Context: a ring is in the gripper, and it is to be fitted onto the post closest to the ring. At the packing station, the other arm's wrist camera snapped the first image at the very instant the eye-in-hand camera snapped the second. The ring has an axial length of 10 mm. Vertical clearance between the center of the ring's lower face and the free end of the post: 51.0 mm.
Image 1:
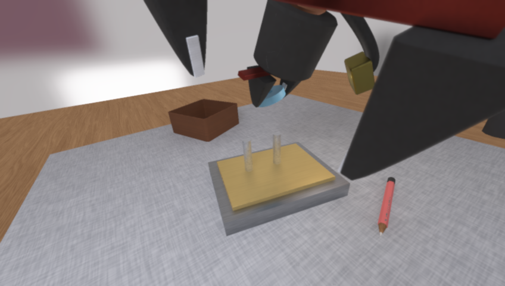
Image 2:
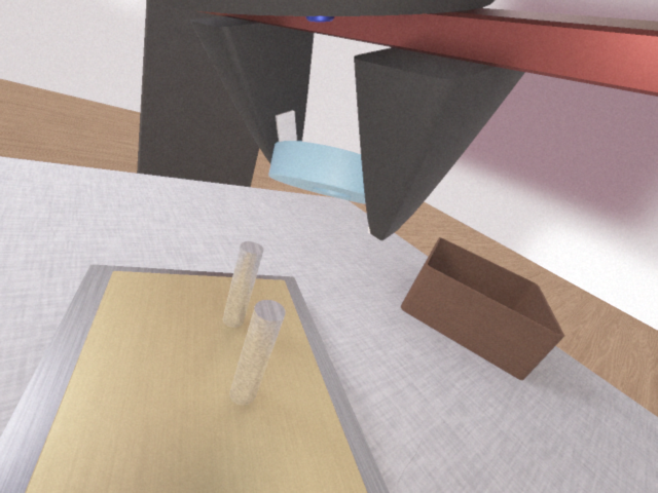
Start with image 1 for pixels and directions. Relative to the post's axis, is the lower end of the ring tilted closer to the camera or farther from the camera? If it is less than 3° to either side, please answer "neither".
farther

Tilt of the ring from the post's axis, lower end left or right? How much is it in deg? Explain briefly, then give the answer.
Lower end at [270, 99]
10 mm back along its center line: [267, 92]
If it were straight, that would be at [270, 92]
The difference has a component of 2.3 px left
At about 0.71 px/mm, that's 2.3 / 0.71 = 3.2 mm
Its upper end leans asin(3.2 / 10) = 19° that way, so its lower end points right
Final answer: 19° right

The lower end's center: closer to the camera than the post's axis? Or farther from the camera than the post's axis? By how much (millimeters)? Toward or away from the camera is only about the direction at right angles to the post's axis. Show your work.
Image 1: lower end at [270, 99], post at [276, 133]
Image 2: lower end at [331, 192], post at [270, 310]
Let g be the gap along the axis, d the offset away from image 1's camera, and s the offset to the right in image 1
s ≈ -9.1 mm
In image 1 it looks 49.3 mm out along the axis: 0.9 g + 0.43 d + 0.01 s = 49.3
In image 2 it looks 7.9 mm across the axis (right is positive): 1.0 d - 0.01 s = 7.9
Solving: g = 51.1 mm, d = 7.8 mm
Final answer: 7.8 mm farther
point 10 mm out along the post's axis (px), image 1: [276, 127]
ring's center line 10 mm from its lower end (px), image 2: [338, 164]
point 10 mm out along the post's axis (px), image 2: [276, 290]
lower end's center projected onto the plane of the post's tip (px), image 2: [292, 301]
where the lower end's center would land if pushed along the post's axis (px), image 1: [270, 131]

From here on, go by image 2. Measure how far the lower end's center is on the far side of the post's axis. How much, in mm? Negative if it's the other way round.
9.3

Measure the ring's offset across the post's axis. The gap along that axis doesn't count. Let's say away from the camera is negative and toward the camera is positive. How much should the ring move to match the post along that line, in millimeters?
+9.3 mm
